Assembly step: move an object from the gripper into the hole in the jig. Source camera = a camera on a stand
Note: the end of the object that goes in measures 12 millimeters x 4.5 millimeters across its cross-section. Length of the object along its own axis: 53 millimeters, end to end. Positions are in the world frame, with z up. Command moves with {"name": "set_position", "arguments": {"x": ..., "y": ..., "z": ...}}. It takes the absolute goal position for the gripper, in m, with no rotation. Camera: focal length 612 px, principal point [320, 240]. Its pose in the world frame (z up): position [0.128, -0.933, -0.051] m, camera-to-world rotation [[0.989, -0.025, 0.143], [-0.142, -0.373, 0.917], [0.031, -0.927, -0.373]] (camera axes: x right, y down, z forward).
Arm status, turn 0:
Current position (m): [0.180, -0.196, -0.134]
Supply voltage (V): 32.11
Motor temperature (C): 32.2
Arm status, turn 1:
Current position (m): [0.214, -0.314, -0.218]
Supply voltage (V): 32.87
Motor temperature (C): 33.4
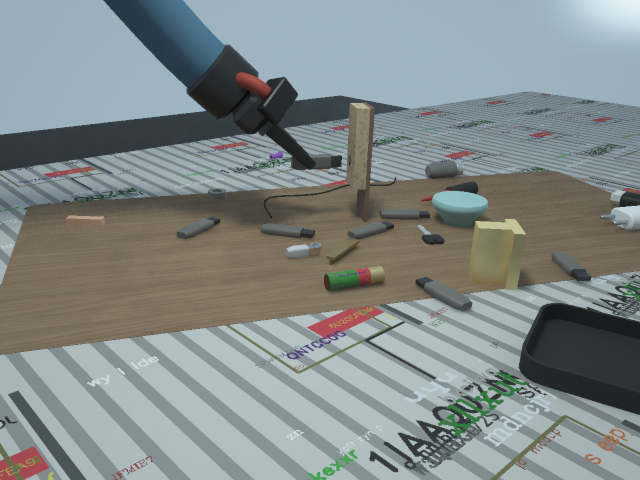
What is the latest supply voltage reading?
32.87 V
